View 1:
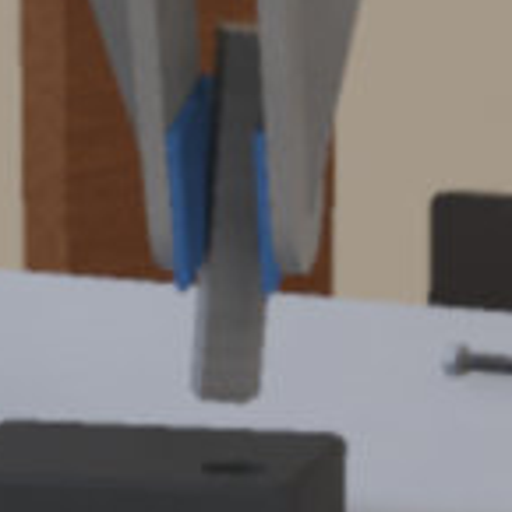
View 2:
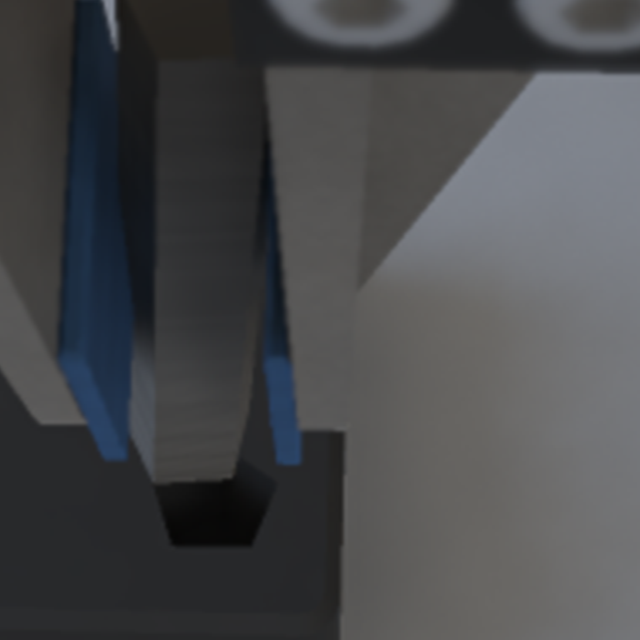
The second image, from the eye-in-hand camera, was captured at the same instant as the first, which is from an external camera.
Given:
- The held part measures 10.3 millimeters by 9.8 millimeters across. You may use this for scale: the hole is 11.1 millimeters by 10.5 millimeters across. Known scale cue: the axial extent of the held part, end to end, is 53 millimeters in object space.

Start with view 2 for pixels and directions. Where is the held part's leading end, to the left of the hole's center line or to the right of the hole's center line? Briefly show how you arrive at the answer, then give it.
Tip at (188, 433), hole at (214, 499)
Gap along the axis ≈ 10.7 mm
Pushed straight in, it lands at (196, 498)
Its miss has a component of 17.8 px to the left
Scale that way ≈ 11.57 px/mm
Offset = 17.8 / 11.57 = 1.5 mm
Answer: left
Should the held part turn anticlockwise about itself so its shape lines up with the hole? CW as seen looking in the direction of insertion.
no
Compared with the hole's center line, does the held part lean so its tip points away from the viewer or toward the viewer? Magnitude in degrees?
away, 5 degrees
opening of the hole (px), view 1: (234, 468)
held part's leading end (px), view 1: (223, 395)
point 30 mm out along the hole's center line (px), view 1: (235, 262)
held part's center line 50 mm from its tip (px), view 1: (250, 49)
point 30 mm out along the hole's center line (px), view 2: (192, 292)
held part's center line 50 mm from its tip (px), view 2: (206, 29)
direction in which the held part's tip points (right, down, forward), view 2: [-0.09, 0.38, 0.92]
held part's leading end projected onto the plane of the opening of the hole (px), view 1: (223, 467)
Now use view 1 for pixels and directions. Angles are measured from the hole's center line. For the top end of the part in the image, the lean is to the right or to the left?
right
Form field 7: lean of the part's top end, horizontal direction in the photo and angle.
Right, 4°
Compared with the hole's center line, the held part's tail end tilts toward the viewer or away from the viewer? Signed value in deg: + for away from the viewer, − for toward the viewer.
-5
